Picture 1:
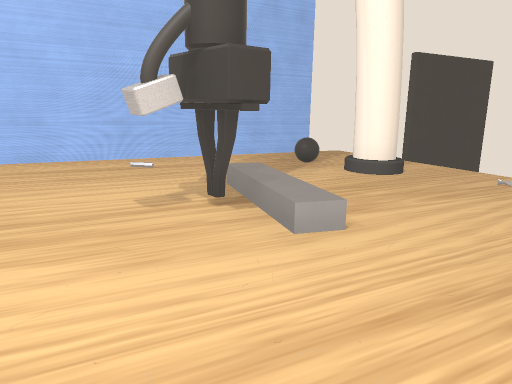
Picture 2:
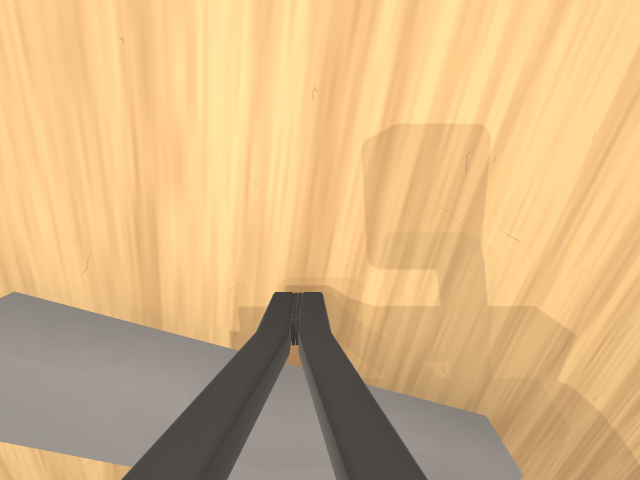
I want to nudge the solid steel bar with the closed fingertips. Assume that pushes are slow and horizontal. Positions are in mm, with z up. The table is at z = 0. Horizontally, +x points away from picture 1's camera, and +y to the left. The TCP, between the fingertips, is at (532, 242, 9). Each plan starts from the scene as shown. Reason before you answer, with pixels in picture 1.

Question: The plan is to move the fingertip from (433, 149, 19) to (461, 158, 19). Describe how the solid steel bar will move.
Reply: Center of mass: (272, 189)
Path: (331, 214) to (313, 204)
Looking along the push, its line passes 1 mm left of the center of mass.
That leaves almost no lever to turn it.
Answer: It slides along with almost no turn.

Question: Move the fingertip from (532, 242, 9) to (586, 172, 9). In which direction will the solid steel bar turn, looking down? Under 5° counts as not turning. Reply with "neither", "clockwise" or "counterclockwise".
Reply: Center of mass: (272, 189)
Path: (216, 195) to (284, 186)
Looking along the push, its line passes 17 mm left of the center of mass.
Pushing on the left turns it clockwise.
Answer: clockwise

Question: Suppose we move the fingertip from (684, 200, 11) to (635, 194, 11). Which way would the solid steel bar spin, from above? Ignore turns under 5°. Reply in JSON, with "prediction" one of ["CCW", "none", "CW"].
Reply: Center of mass: (272, 189)
Path: (258, 170) to (263, 176)
Looking along the push, its line passes 2 mm left of the center of mass.
That leaves almost no lever to turn it.
Answer: {"prediction": "none"}

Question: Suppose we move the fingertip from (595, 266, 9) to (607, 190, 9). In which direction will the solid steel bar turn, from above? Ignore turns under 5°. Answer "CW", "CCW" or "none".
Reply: Center of mass: (272, 189)
Path: (200, 183) to (267, 182)
Looking along the push, its line passes 54 mm left of the center of mass.
Pushing on the left turns it clockwise.
Answer: CW

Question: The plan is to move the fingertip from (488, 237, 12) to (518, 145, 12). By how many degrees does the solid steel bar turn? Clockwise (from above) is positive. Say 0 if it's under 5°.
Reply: Center of mass: (272, 189)
Path: (217, 203) to (318, 198)
Looking along the push, its line passes 46 mm right of the center of mass.
Pushing on the right turns it counterclockwise.
Answer: -27

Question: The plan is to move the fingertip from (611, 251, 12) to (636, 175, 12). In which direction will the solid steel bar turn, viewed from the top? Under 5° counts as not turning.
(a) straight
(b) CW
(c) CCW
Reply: Center of mass: (272, 189)
Path: (214, 178) to (278, 176)
Looking along the push, its line passes 75 mm left of the center of mass.
Pushing on the left turns it clockwise.
Answer: b
